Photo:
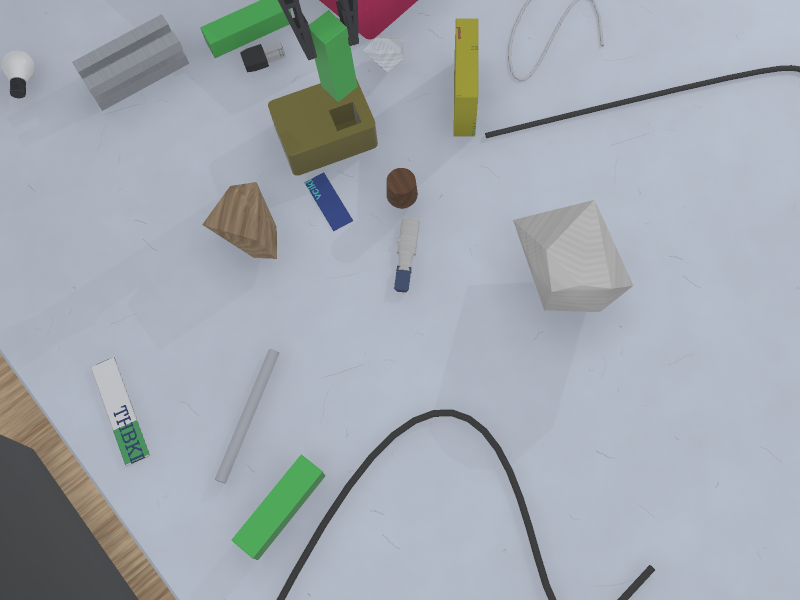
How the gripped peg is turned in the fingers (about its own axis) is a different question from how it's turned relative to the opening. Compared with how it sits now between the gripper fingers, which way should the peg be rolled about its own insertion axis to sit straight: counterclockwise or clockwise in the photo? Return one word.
clockwise
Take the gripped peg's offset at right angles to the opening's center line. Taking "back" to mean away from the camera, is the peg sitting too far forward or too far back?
too far back
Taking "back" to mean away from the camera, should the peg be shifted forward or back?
forward
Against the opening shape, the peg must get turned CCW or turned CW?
CW
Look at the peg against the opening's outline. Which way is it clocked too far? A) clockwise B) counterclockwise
B
